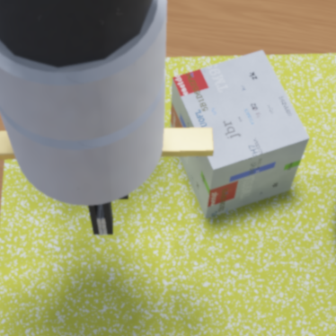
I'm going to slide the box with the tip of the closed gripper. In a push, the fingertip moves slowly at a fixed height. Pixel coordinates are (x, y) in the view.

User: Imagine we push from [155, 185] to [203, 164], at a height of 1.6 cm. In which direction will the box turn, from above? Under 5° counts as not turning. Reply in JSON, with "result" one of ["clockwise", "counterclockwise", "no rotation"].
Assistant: {"result": "no rotation"}
